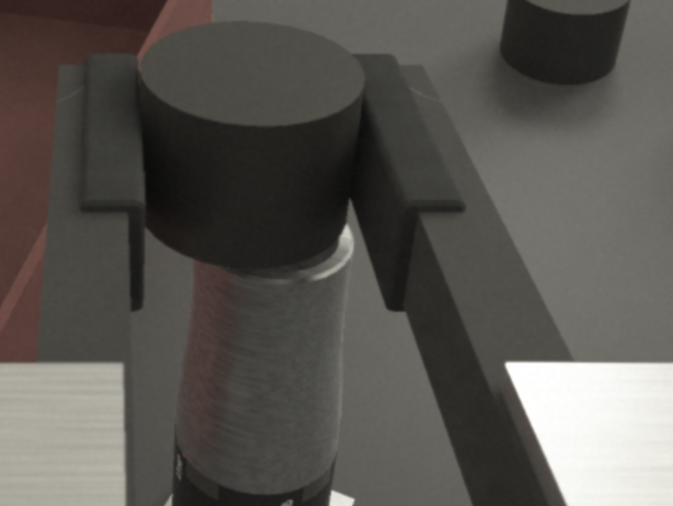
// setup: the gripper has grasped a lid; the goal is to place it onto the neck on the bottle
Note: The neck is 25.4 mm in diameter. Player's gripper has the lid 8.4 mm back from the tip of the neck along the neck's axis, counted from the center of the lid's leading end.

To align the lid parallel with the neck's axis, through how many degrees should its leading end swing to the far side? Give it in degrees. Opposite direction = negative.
0

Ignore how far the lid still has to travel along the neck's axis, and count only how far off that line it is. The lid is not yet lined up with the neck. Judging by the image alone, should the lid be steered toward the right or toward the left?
Toward the right

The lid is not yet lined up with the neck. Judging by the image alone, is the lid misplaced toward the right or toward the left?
Toward the left

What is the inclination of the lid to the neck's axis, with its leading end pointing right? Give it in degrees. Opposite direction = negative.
0

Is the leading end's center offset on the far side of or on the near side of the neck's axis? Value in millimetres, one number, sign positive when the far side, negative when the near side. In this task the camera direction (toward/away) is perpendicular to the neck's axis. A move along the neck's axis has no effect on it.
-5.9

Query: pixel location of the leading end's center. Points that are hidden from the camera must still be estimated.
(241, 206)

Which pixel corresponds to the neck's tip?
(273, 231)

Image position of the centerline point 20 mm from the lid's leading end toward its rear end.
(249, 91)

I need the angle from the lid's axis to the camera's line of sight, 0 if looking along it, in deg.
56°

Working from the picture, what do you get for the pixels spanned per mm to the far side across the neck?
3.7

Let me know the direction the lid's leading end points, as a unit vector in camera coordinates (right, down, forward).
[0.00, 0.86, 0.50]

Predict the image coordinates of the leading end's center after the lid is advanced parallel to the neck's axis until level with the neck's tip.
(238, 250)

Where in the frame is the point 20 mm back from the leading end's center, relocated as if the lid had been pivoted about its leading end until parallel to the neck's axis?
(249, 91)

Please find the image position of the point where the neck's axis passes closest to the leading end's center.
(277, 188)
